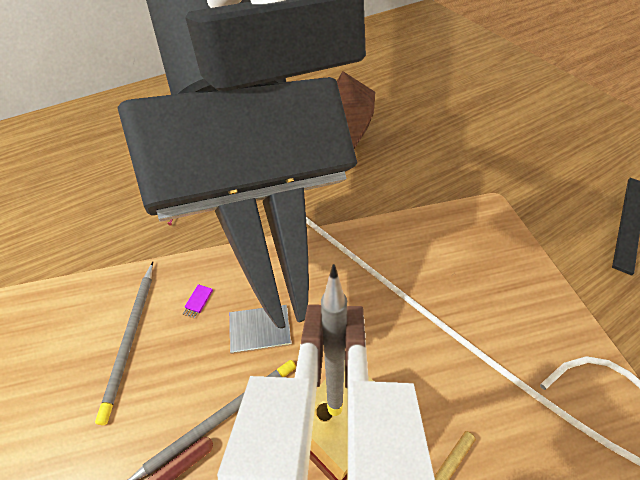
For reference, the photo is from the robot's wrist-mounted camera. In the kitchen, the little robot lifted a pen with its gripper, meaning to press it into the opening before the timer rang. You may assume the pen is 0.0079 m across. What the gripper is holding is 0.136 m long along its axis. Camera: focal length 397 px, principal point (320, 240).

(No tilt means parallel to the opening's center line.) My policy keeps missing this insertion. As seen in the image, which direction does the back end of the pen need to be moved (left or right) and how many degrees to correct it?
Right, 2.7 degrees

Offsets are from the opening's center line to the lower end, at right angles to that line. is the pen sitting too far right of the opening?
yes

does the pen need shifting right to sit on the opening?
no

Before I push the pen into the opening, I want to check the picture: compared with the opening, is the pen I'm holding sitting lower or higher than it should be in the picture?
lower
